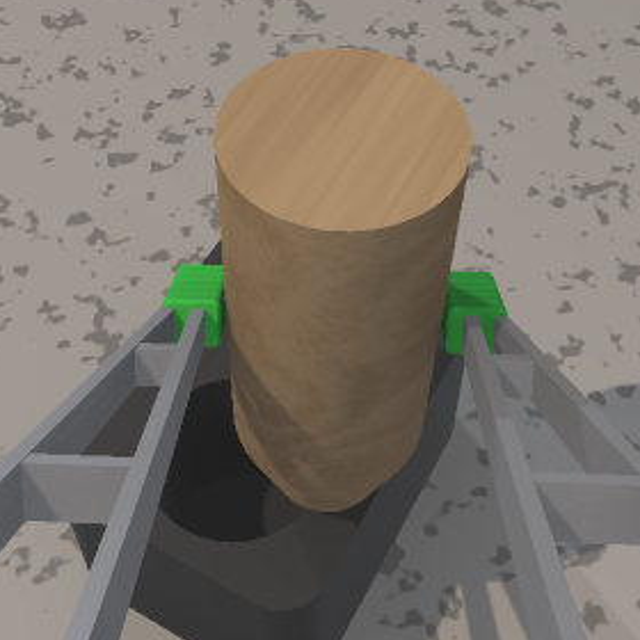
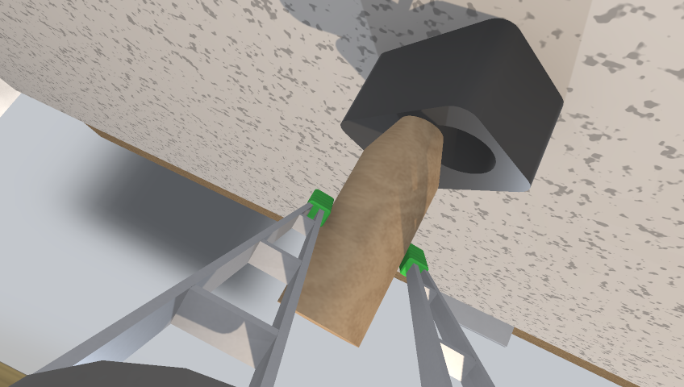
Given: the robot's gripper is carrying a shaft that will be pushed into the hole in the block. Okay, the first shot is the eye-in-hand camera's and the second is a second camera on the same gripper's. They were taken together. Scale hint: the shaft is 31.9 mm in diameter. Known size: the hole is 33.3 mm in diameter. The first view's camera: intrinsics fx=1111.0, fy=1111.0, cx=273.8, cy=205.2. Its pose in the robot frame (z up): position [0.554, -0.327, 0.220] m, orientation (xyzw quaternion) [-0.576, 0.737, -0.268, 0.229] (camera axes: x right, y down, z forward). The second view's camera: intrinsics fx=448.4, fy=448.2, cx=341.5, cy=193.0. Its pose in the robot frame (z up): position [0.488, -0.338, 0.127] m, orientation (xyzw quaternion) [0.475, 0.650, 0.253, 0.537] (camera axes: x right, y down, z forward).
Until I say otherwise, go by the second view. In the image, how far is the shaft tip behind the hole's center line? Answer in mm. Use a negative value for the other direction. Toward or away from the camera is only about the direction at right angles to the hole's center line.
-5.5
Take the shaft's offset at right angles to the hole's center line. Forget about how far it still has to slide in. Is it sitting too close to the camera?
Yes
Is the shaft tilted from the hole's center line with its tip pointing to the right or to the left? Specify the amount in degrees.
Right, 1°
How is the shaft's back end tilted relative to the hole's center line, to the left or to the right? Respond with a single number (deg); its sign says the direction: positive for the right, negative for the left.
-1
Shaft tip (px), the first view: (325, 462)
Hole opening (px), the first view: (235, 456)
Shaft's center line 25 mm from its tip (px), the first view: (329, 388)
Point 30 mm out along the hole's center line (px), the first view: (225, 365)
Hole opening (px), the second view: (455, 150)
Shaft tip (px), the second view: (420, 131)
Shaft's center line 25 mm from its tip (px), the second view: (393, 183)
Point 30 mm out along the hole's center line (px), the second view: (425, 213)
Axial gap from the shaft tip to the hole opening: 1.5 mm
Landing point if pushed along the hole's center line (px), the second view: (422, 128)
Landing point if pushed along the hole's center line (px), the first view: (325, 466)
